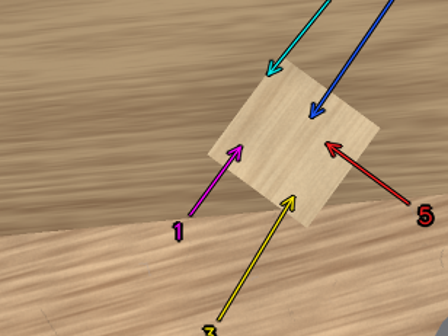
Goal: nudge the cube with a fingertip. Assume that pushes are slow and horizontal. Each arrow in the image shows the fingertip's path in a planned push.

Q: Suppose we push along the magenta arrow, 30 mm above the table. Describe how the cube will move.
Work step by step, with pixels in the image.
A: The push goes from [190, 214] to [240, 147].
In the image, it goes mostly up.
The center of mass is at [292, 143].
The push's line passes left of the center of mass.
Pushing up, left of the center of mass, turns it clockwise.
Answer: It slides, and turns clockwise by about 25° (seen from above).
